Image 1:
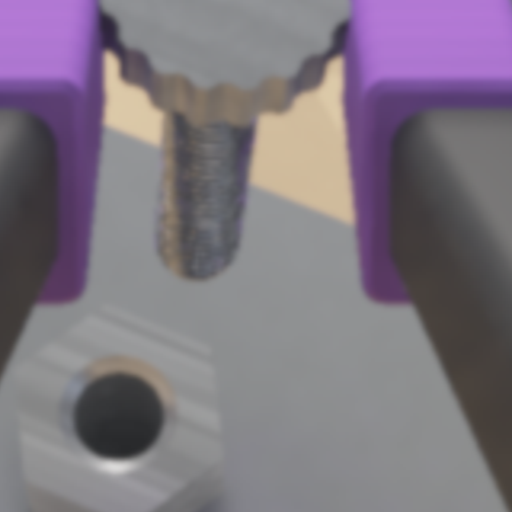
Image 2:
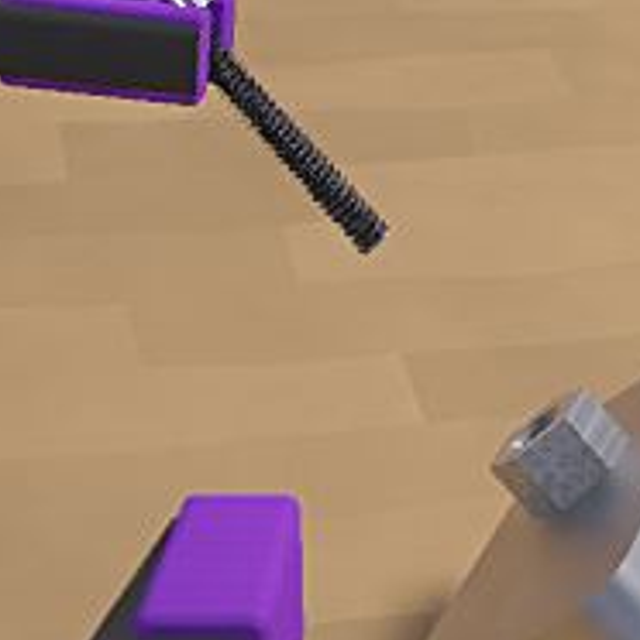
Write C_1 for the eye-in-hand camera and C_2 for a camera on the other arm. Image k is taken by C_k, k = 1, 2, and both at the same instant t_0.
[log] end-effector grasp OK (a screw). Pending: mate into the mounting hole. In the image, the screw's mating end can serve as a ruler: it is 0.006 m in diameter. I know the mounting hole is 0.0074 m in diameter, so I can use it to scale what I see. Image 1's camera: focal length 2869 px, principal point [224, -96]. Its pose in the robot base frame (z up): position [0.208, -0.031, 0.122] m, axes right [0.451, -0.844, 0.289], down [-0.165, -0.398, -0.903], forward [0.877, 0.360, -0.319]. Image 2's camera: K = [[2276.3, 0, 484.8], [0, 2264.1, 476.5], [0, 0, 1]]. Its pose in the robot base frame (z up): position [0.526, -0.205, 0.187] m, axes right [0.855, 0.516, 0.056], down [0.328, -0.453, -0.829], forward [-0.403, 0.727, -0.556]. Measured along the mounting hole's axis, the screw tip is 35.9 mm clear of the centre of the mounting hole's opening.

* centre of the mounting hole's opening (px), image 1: [118, 412]
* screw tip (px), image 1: [197, 242]
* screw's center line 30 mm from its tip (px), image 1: [215, 73]
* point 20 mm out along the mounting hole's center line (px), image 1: [109, 336]
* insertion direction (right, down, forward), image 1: [0.00, 0.44, 0.90]
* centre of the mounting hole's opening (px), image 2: [536, 427]
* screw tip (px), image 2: [377, 242]
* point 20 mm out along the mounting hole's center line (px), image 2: [445, 324]
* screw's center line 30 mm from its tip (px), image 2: [231, 78]
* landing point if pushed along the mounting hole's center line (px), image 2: [544, 432]
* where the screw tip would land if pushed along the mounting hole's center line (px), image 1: [200, 392]
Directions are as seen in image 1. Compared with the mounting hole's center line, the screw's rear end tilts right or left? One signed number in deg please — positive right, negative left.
3
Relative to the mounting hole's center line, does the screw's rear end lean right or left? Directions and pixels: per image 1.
right
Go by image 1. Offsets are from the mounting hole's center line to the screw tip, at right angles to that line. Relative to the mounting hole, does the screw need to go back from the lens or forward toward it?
Forward toward the lens, 1 mm.
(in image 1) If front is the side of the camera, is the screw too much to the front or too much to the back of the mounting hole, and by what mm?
Too much to the back, 1 mm.
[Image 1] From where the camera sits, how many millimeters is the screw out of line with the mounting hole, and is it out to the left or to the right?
7 mm, to the right
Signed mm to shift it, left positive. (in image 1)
7 mm
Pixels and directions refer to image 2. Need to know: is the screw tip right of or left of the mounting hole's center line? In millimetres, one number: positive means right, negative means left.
0
